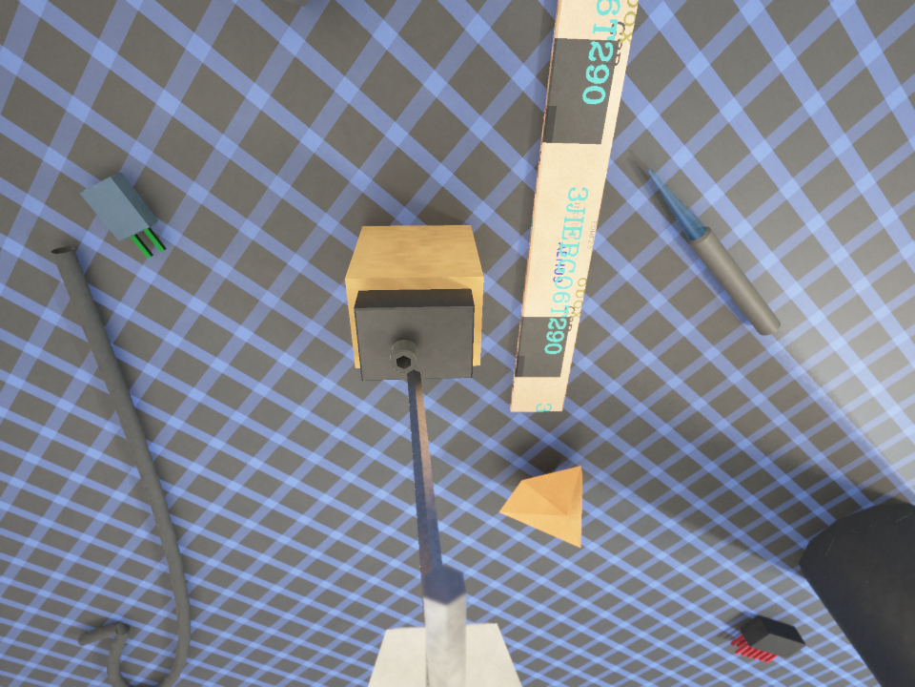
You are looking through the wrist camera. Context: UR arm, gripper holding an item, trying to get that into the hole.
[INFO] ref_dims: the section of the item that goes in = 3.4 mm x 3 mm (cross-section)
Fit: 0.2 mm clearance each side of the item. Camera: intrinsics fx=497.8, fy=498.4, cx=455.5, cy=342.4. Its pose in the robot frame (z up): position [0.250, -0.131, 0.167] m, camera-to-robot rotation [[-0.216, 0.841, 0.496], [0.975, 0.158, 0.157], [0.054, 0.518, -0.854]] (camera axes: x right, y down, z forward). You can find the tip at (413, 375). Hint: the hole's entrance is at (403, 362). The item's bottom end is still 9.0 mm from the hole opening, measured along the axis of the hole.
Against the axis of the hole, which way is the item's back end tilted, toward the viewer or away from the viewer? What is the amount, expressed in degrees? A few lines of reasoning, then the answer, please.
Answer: Tip at (413, 375)
50 mm back along its center line: (431, 565)
If it were straight, that would be at (407, 585)
The difference has a component of 18.2 px toward the viewer
At about 4.55 px/mm, that's 18.2 / 4.55 = 4.0 mm
Its back end leans asin(4.0 / 50) = 5° that way, so its tip points away from the viewer
Final answer: 5° toward

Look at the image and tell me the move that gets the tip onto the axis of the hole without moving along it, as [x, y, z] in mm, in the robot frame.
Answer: [2.8, -2.1, 0.0]

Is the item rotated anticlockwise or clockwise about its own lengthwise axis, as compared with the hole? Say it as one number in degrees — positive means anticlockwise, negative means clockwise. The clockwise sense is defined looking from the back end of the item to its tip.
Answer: +1

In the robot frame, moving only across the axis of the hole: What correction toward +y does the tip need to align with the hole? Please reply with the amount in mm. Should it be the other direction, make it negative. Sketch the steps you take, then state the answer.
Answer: Move to the right ≈ -2.5 mm, along [-0.13, 0.99, 0.00]
Move away from the viewer ≈ 2.5 mm, along [0.99, 0.13, 0.00]
y: -2.5 × 0.99 + 2.5 × 0.13 = -2.2 mm
Final answer: -2.2

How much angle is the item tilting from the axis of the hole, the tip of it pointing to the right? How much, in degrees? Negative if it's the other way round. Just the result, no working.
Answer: -3

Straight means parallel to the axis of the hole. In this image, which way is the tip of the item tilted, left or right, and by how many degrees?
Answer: Left, 3 degrees

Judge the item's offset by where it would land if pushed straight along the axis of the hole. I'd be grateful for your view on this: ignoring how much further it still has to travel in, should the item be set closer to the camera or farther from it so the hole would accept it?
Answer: farther

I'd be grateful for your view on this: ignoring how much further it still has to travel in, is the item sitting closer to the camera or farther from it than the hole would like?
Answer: closer

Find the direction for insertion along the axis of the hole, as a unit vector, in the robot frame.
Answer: [0.00, 0.00, -1.00]
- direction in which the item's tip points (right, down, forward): [-0.12, -0.45, 0.88]
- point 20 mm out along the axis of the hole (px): (400, 415)
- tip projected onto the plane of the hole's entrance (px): (414, 354)
